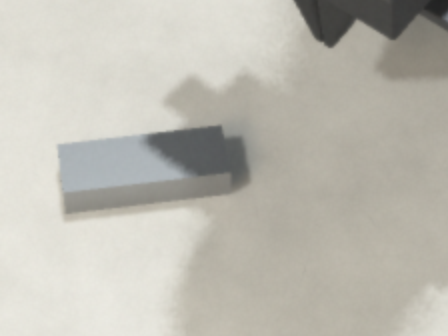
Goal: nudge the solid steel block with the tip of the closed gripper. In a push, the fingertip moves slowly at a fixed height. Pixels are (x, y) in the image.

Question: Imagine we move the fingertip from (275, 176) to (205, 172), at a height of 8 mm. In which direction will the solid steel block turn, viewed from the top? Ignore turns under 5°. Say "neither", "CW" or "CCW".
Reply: neither
